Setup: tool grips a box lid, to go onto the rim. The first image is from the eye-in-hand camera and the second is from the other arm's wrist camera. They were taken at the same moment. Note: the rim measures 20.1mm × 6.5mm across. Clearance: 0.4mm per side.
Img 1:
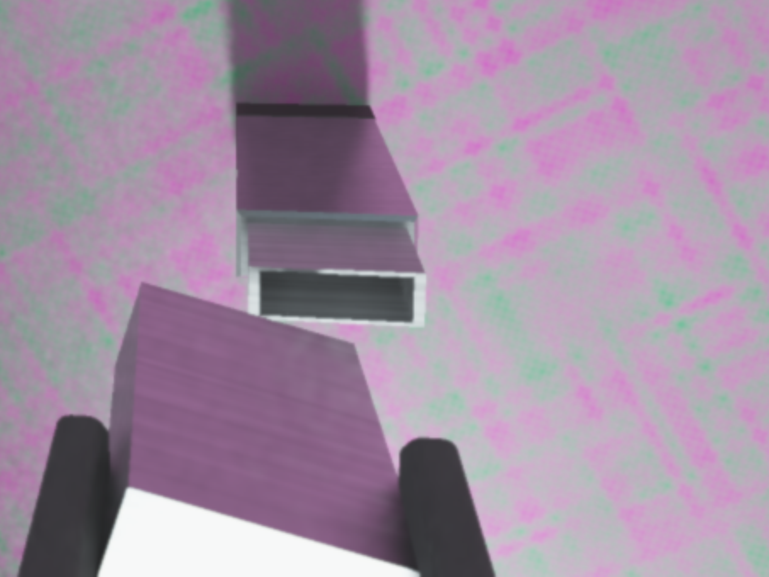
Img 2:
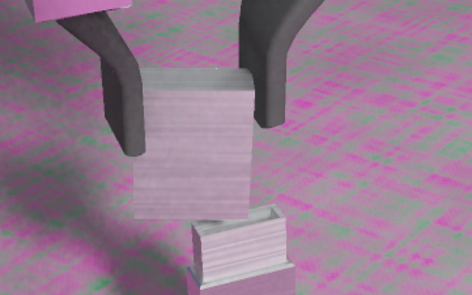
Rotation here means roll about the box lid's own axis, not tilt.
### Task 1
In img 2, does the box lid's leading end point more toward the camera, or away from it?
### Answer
away
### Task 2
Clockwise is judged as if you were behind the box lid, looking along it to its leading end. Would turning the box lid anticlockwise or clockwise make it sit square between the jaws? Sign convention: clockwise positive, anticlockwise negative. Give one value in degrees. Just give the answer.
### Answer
-17
